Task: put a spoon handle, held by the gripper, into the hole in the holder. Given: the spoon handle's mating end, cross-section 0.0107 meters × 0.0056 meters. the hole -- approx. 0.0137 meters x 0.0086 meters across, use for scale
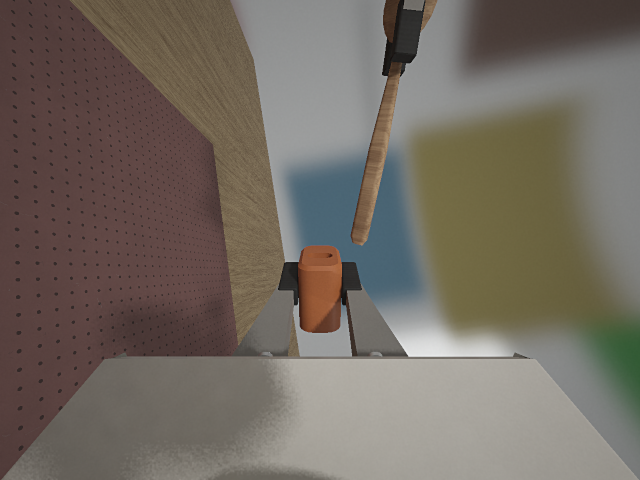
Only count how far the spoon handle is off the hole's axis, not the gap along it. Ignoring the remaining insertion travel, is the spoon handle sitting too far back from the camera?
Yes.
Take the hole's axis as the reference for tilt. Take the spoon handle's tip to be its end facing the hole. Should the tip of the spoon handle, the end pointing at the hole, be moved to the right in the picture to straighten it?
Yes
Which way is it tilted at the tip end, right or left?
left
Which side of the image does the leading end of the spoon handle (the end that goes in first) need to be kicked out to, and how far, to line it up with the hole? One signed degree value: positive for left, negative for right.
-10°
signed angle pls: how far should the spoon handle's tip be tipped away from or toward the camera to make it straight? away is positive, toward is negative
+6°
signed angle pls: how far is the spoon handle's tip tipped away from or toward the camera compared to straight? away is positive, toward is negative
-6°
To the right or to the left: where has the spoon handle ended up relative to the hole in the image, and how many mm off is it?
To the right, 21.3 mm
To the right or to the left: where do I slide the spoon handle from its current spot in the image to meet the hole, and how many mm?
To the left, 21.3 mm
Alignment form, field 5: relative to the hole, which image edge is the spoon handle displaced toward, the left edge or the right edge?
Right edge
